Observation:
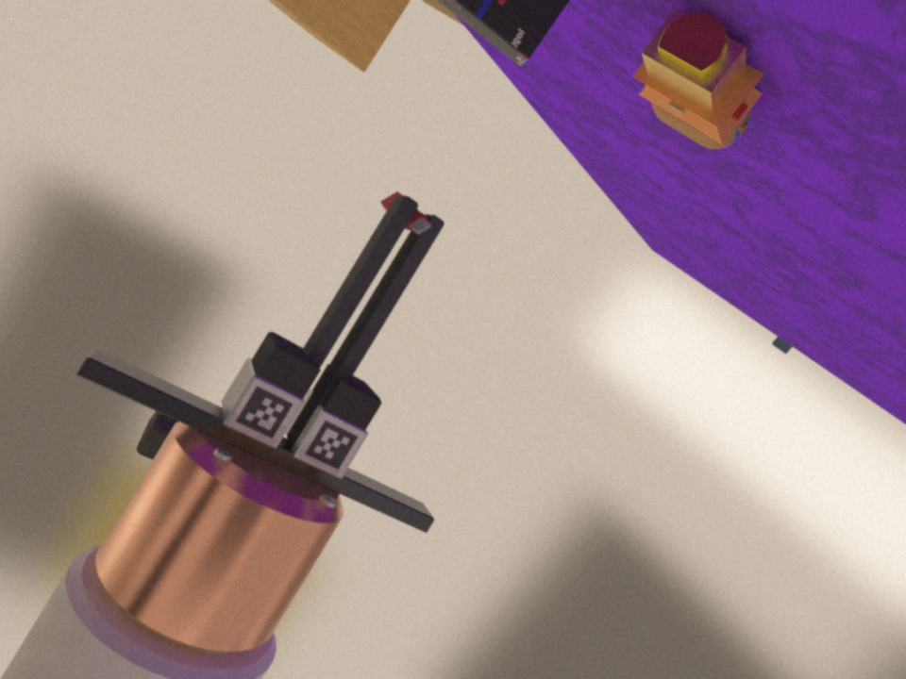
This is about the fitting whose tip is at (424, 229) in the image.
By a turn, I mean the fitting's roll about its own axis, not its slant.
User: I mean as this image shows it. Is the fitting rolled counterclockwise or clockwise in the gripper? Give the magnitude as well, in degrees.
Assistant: clockwise, 25°

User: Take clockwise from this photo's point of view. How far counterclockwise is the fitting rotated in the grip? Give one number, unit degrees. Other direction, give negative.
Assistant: -25

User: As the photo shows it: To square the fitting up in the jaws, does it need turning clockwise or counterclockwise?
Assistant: counterclockwise

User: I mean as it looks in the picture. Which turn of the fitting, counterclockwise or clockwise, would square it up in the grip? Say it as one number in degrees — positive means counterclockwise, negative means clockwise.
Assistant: 25
